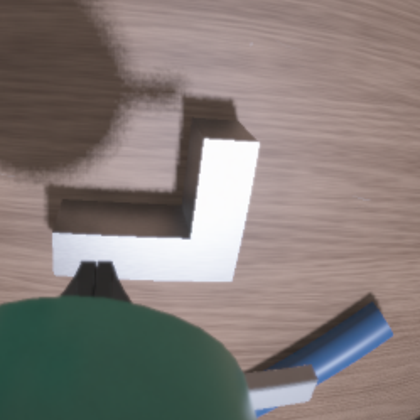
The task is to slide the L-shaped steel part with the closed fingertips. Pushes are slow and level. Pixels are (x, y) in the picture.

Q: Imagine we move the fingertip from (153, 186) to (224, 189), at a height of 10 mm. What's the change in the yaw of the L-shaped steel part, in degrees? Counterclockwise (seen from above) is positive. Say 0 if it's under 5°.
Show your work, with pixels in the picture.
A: In the picture, it goes mostly right.
The center of mass is at (169, 219). Projected to the push's height, it's at (167, 212).
The push's line passes above the center of mass.
Pushing right, above the center of mass, turns it clockwise.
Answer: -17
